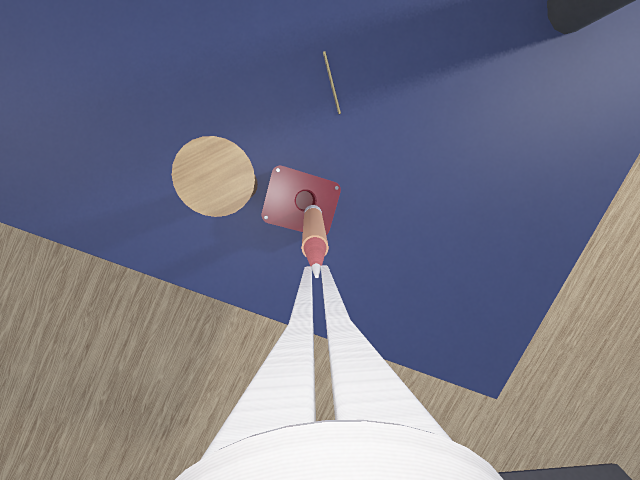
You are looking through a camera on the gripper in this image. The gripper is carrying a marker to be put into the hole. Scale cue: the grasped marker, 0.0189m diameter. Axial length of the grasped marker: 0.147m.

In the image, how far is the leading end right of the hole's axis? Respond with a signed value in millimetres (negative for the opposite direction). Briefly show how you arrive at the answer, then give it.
Leading end at (312, 213), hole at (305, 200)
Gap along the axis ≈ 2.7 mm
Pushed straight in, it lands at (312, 213)
Its miss has a component of 6.7 px right
Scale that way ≈ 0.92 px/mm
Offset = 6.7 / 0.92 = 7.3 mm
So: 7.3
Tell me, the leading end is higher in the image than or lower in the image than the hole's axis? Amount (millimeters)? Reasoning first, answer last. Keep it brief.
Leading end at (312, 213), hole at (305, 200)
Gap along the axis ≈ 2.7 mm
Pushed straight in, it lands at (312, 213)
Its miss has a component of 12.6 px down in the image
Scale that way ≈ 0.93 px/mm
Offset = 12.6 / 0.93 = 13.5 mm
So: 13.5 mm lower
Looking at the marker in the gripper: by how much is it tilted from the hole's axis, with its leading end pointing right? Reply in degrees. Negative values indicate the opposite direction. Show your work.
Leading end at (312, 213)
50 mm back along its center line: (313, 226)
If it were straight, that would be at (321, 217)
The difference has a component of 7.1 px left
At about 1.1 px/mm, that's 7.1 / 1.1 = 6.5 mm
Its back end leans asin(6.5 / 50) = 7° that way, so its leading end points right
So: 7
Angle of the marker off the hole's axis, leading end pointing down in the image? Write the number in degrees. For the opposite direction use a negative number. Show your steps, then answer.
Leading end at (312, 213)
50 mm back along its center line: (313, 226)
If it were straight, that would be at (321, 217)
The difference has a component of 8.6 px down in the image
At about 1.11 px/mm, that's 8.6 / 1.11 = 7.7 mm
Its back end leans asin(7.7 / 50) = 9° that way, so its leading end points up in the image
So: -9
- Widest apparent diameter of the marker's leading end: 16 px
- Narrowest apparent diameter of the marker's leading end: 15 px
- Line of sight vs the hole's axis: 7°
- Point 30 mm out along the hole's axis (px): (309, 201)
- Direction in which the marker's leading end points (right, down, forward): [-0.04, -0.33, 0.94]
